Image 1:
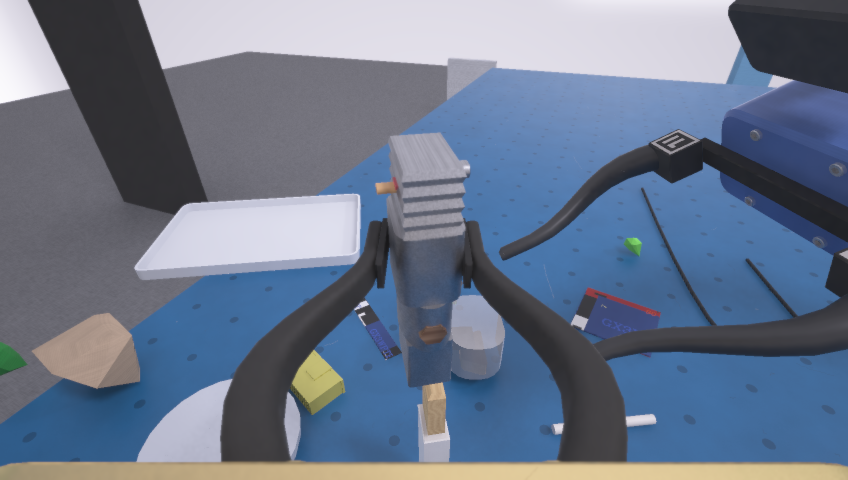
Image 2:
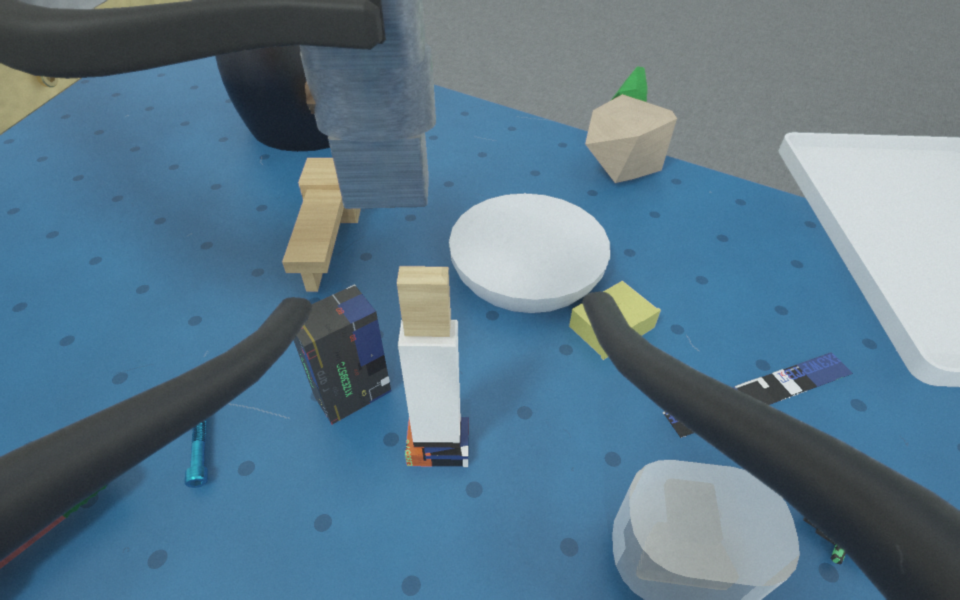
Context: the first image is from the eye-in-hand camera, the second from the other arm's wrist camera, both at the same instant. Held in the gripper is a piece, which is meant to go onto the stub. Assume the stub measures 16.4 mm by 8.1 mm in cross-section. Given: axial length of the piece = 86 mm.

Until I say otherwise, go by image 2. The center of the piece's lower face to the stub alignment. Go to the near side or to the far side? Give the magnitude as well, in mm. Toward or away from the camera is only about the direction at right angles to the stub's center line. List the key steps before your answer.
Image 2: bottom at (387,192), stub at (422,271)
Image 1: bottom at (423,358), stub at (433,380)
Let g be the gap along the axis, d the offset away from image 2's camera, and s the offset to the right in image 2
s ≈ -8.0 mm
In image 2 it looks 24.4 mm out along the axis: 0.73 g + 0.69 d + 0.02 s = 24.4
In image 1 it looks -4.0 mm across the axis (right is positive): -0.94 d - 0.35 s = -4.0
Solving: g = 26.8 mm, d = 7.2 mm
Answer: Near side, 7.2 mm
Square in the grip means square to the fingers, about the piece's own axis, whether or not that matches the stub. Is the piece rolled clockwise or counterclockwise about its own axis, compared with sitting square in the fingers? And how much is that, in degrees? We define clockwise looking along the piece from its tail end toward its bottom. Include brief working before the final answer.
Across its bottom, its midline runs from (346,192) to (428,191)
Square in the fingers, that would run from (348,188) to (427,195)
So it's rolled about 11° counterclockwise
Answer: Counterclockwise, 11 degrees
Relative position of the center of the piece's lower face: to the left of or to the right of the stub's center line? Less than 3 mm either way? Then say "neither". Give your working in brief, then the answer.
Bottom at (387,192), stub at (422,271)
Gap along the axis ≈ 27.0 mm
Pushed straight on, it lands at (396,258)
Its miss has a component of 24.4 px left
Scale that way ≈ 3.04 px/mm
Offset = 24.4 / 3.04 = 8.0 mm
Answer: Left
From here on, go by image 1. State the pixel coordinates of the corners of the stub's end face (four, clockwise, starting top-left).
(427,370), (435,369), (440,392), (431,393)
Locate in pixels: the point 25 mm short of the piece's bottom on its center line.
(423,312)
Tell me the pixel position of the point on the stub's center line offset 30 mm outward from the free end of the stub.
(434,334)
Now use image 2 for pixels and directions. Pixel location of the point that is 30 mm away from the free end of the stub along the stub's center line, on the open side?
(415,195)
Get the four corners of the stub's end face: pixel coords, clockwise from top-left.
(404,266), (441,266), (441,275), (403,275)
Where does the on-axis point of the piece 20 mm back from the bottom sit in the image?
(378,131)
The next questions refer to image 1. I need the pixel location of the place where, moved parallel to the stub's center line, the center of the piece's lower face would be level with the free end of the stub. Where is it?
(424,400)
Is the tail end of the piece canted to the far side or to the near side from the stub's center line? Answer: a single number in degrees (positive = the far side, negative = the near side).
-1
